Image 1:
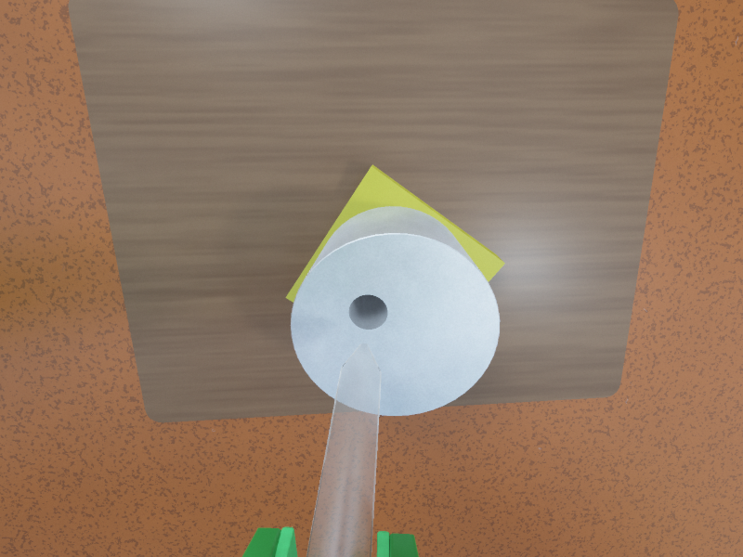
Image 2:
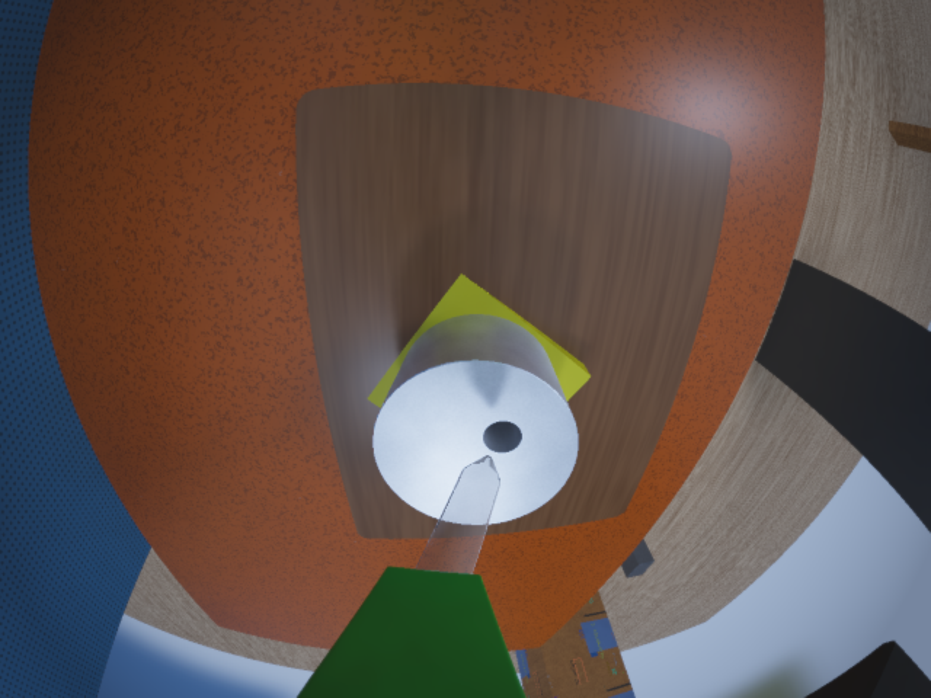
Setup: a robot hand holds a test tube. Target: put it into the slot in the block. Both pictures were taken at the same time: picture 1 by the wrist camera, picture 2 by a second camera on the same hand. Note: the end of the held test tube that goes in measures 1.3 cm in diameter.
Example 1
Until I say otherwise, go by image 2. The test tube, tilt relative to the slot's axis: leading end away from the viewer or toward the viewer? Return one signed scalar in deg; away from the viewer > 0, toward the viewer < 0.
3
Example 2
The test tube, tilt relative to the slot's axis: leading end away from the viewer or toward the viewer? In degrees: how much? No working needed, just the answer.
away, 3 degrees
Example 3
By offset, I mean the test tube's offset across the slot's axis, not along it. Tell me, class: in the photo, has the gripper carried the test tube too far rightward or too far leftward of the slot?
It has carried it too far leftward.
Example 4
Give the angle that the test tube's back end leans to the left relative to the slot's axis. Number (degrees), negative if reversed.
12
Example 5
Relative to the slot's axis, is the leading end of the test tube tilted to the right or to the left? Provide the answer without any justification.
right
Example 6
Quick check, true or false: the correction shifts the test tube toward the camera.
False
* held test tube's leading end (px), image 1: (364, 346)
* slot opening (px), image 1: (368, 312)
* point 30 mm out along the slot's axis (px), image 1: (363, 359)
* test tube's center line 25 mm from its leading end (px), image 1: (356, 410)
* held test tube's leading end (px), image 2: (487, 459)
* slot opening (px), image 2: (502, 437)
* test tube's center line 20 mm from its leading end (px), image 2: (473, 497)
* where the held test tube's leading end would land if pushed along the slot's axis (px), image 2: (487, 434)
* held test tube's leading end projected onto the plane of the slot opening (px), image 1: (366, 325)
